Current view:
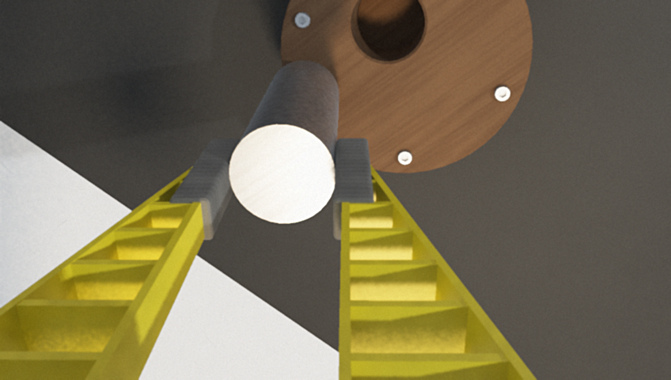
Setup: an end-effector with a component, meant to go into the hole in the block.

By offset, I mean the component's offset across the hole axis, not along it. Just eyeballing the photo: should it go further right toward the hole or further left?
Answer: It should go further right.
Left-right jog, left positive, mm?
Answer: -32.3 mm
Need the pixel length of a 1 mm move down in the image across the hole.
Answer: 2.6
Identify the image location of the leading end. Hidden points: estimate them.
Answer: [304, 95]
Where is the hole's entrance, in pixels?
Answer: [387, 24]
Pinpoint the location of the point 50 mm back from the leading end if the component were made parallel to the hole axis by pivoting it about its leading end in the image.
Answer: [275, 130]
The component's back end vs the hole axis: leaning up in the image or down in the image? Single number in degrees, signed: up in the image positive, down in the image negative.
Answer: -1
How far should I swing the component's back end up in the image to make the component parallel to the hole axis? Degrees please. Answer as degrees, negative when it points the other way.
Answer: 1
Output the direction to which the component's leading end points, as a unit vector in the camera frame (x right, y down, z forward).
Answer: [0.02, -0.40, 0.92]
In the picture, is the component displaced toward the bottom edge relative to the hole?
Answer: Yes
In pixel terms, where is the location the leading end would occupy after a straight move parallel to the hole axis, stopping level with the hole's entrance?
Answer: [308, 90]
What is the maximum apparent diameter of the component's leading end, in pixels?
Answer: 70 px
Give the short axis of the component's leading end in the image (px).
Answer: 68 px
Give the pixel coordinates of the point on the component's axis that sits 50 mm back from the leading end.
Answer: [293, 133]
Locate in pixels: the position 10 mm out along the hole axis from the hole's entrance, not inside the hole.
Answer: [385, 27]
